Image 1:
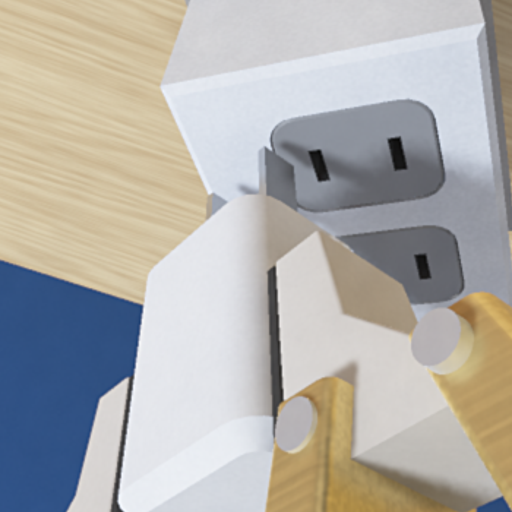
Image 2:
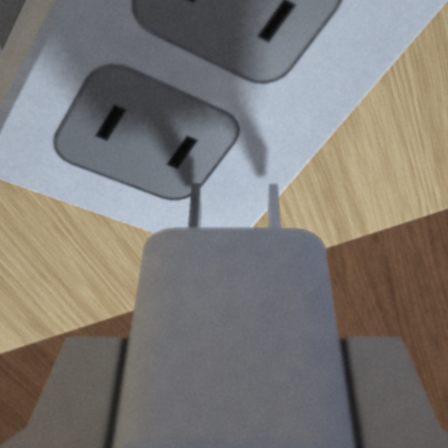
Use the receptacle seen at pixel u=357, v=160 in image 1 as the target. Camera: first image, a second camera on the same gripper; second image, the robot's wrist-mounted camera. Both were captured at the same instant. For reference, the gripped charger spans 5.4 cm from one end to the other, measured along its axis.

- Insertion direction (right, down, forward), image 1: [0.11, -0.65, 0.75]
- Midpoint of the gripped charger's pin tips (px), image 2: (234, 196)
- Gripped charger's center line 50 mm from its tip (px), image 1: (253, 476)
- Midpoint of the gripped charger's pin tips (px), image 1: (249, 180)
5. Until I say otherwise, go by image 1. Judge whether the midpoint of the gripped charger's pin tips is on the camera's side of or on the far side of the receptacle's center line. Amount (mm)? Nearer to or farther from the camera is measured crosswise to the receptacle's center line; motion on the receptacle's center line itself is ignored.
Far side, 3 mm
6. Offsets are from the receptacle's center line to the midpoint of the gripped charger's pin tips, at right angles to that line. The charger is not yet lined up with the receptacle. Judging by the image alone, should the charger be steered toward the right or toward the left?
Toward the right
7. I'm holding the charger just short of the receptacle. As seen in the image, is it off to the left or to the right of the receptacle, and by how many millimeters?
To the left, 17 mm
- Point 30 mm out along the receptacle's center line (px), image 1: (358, 309)
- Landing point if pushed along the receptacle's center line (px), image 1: (251, 167)
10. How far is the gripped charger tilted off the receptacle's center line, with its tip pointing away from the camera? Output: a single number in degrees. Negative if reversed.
+2
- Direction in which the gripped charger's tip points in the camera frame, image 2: [0.00, -0.62, 0.78]
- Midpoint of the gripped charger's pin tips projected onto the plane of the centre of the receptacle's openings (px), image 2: (232, 183)
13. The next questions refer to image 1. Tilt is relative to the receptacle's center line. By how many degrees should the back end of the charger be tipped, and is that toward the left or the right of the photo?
7°, toward the left.
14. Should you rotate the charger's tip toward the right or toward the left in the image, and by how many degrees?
Toward the right, 7°
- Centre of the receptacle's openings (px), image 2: (147, 138)
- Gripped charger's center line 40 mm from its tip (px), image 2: (234, 402)
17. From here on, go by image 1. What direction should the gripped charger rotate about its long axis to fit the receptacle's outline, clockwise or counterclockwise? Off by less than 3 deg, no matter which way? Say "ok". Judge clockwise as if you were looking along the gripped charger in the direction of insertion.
Clockwise
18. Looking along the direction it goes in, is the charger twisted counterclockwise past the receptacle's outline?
Yes.
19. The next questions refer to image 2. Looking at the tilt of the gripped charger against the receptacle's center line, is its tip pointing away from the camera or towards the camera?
Away
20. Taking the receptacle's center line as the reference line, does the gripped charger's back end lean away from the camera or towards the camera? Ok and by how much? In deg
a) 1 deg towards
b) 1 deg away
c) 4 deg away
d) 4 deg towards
d
